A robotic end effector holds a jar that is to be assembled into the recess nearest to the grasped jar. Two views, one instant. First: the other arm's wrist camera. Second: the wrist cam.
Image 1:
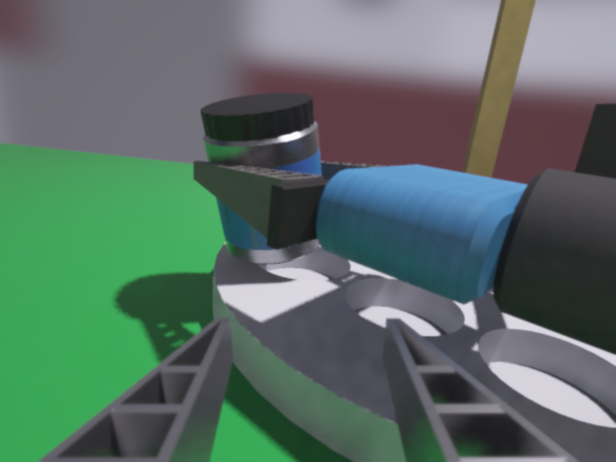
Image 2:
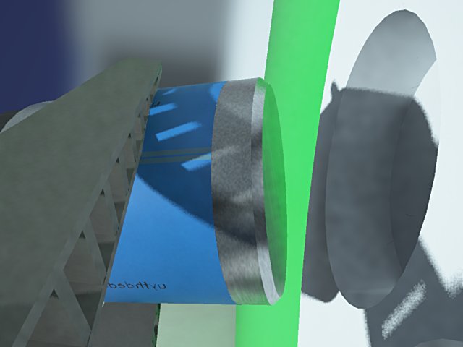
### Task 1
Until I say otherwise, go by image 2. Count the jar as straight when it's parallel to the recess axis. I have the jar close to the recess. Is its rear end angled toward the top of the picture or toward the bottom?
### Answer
Bottom
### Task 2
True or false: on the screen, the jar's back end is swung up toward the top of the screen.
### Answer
False
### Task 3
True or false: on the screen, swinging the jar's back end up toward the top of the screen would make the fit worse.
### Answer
False
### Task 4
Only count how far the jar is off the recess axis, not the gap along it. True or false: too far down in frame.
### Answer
True
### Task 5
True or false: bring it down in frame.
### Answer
False
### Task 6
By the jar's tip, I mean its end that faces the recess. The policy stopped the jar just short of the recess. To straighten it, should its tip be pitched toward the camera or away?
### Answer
Its tip should be pitched away from the camera.
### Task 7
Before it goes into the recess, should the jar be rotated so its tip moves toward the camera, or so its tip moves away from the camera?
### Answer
It should be rotated so its tip moves away from the camera.
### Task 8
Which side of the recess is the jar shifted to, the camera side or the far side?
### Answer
The far side, 18.3 mm.
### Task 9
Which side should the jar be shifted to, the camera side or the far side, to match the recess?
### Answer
The camera side, 18.3 mm.
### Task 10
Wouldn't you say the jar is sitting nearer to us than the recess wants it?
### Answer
No
